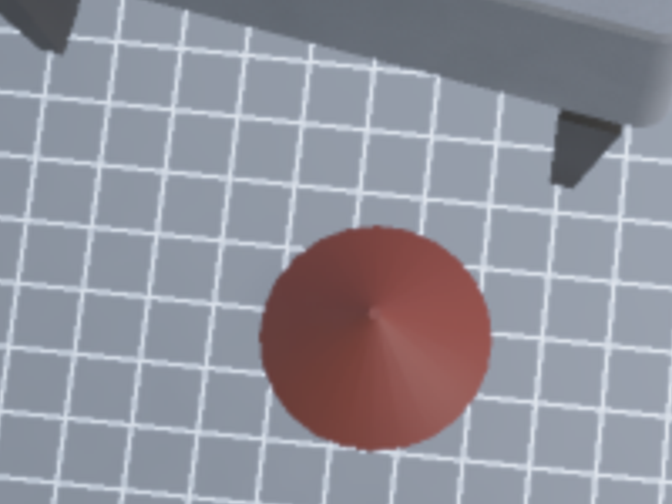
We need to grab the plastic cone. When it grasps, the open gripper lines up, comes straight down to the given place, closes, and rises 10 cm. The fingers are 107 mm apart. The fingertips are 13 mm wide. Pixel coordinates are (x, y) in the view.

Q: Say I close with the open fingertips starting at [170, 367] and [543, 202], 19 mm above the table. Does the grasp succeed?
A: No
